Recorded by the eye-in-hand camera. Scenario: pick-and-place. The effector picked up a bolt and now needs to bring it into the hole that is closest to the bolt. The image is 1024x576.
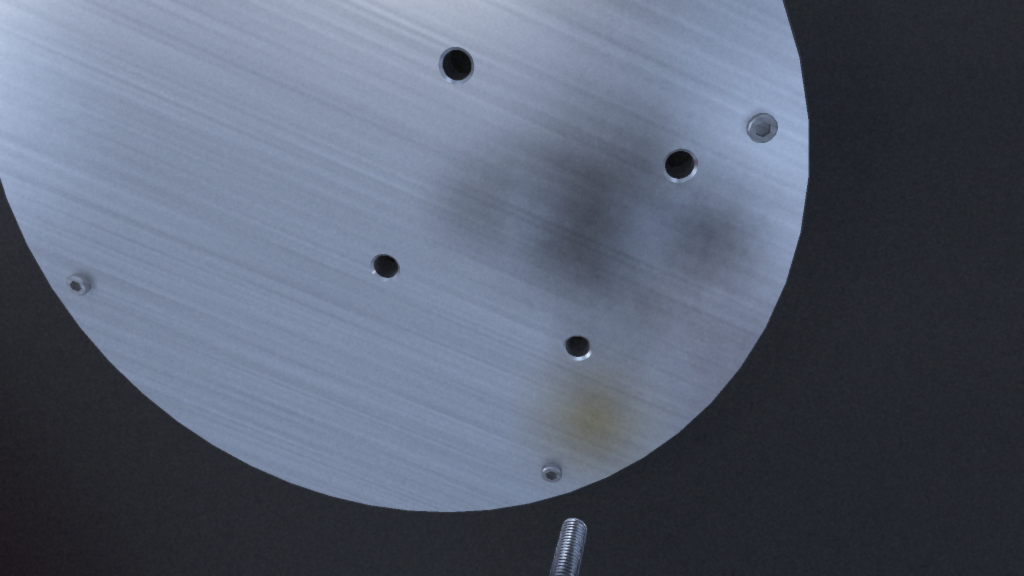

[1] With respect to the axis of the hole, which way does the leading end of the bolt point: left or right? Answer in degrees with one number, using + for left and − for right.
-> -7
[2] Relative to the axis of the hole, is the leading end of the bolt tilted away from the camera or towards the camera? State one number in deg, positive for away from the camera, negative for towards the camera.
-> 8
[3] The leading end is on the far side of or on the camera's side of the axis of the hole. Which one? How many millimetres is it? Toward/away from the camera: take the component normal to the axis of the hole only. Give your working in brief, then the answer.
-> Leading end at (574, 527), hole at (577, 348)
Gap along the axis ≈ 39.0 mm
Pushed straight in, it lands at (581, 380)
Its miss has a component of 32.5 px away from the camera
Scale that way ≈ 4.05 px/mm
Offset = 32.5 / 4.05 = 8.0 mm
Answer: Far side, 8.0 mm
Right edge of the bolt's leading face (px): (587, 529)
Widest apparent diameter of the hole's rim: 25 px
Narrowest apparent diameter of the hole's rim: 21 px
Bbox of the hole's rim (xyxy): [565, 337, 589, 358]
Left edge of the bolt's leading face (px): (562, 525)
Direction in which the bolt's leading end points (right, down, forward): [0.24, -0.33, 0.91]
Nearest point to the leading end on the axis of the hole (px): (569, 488)
